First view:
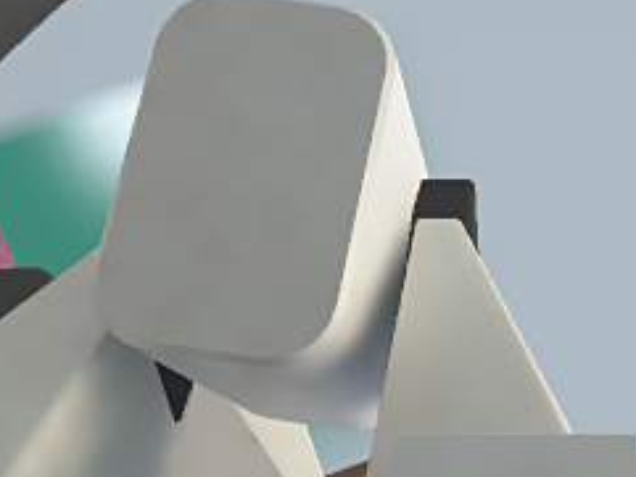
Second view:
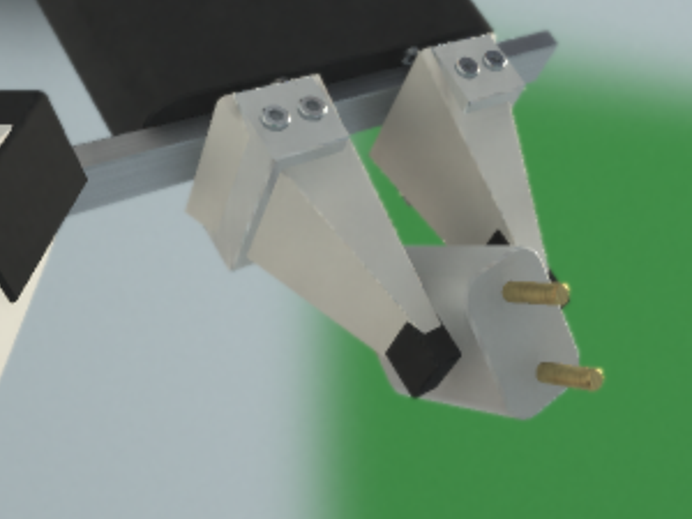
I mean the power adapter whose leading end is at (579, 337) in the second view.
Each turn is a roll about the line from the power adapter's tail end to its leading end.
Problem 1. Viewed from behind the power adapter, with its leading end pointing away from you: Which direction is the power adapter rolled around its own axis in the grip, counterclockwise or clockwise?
Clockwise

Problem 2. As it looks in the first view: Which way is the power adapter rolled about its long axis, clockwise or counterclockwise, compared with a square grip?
Clockwise
